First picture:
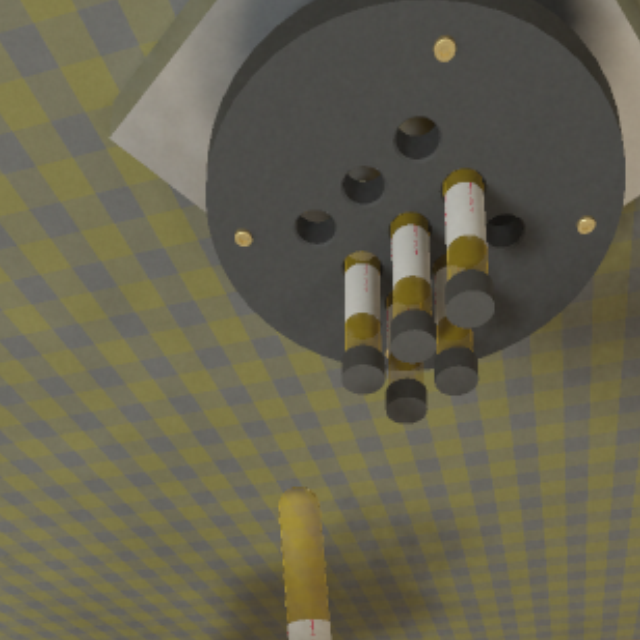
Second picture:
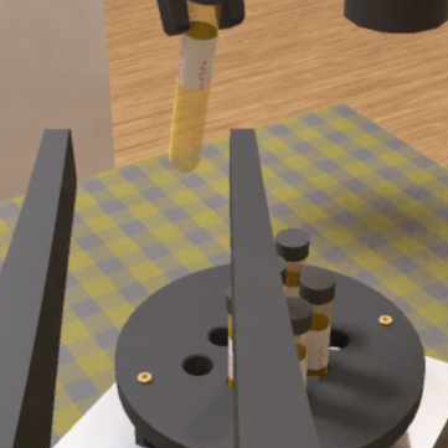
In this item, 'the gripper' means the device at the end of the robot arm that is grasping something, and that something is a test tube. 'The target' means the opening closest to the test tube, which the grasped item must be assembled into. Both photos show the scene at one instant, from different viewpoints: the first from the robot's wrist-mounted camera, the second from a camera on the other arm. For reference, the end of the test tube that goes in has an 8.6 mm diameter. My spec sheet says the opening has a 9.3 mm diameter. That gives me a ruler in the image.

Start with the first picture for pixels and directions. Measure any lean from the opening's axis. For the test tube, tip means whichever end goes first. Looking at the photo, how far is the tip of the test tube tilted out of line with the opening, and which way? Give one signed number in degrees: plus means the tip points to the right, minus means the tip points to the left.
-5°
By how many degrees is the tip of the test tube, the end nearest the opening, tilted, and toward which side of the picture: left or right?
5° to the left
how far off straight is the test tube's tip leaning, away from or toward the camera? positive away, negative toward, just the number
-10°
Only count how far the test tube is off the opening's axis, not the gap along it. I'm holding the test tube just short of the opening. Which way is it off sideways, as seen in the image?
Left.
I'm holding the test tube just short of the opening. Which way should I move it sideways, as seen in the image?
Right.
